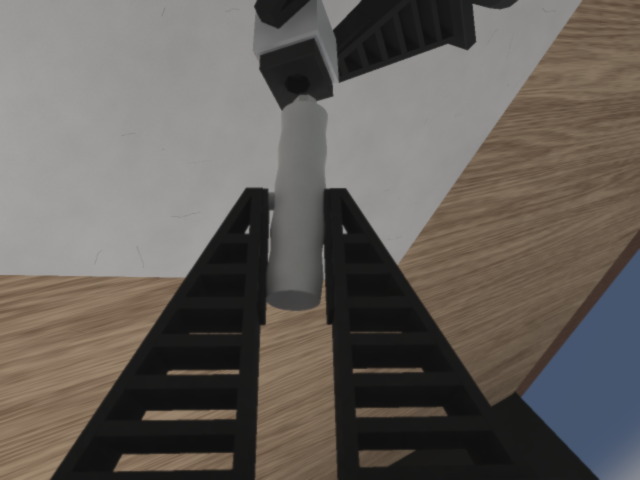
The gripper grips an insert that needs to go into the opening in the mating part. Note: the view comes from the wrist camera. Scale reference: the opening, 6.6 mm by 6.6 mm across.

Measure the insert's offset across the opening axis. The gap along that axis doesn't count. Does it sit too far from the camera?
Yes.

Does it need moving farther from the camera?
No.

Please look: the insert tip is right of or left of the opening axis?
right

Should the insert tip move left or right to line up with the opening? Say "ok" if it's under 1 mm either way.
left

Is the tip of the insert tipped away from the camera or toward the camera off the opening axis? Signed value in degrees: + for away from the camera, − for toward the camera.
-2

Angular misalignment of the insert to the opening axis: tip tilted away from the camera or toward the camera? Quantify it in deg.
toward, 2°

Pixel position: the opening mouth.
(297, 84)

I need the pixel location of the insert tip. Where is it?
(305, 102)

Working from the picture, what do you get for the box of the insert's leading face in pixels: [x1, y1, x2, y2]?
[293, 94, 316, 111]

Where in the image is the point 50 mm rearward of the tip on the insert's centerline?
(295, 270)

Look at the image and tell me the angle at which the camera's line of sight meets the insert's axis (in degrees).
44°

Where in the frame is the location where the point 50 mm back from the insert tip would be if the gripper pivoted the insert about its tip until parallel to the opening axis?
(307, 265)

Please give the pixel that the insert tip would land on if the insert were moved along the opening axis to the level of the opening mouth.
(305, 86)

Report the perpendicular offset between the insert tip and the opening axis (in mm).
2.2 mm
